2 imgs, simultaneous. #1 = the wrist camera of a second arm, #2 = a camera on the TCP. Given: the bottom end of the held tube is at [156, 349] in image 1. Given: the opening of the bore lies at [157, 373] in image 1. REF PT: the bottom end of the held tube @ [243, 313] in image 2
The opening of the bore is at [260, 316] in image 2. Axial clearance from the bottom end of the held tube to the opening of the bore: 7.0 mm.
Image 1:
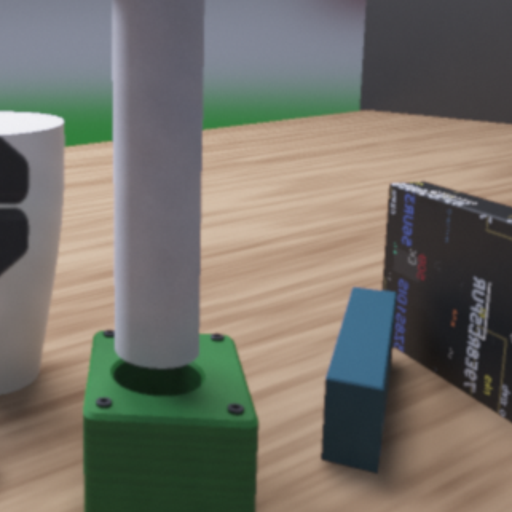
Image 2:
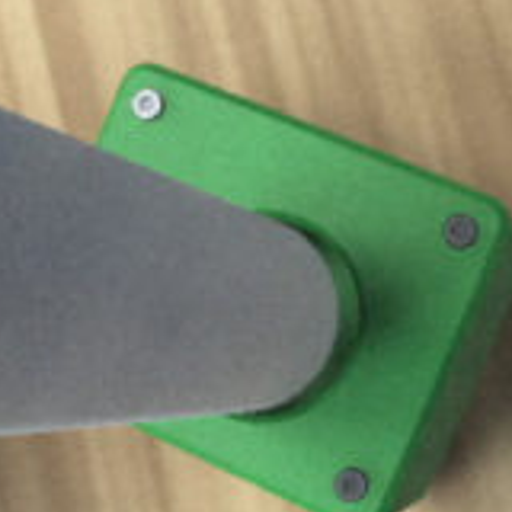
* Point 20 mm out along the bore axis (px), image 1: [157, 306]
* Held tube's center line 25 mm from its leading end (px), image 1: [157, 264]
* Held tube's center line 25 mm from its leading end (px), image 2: [186, 305]
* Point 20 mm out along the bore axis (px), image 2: [220, 309]
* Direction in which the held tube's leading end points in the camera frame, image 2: [0.47, 0.13, 0.88]
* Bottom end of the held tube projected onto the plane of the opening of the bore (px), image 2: [256, 315]
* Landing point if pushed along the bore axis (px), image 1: [156, 372]

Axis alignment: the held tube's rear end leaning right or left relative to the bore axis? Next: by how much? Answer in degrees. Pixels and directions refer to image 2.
0 deg
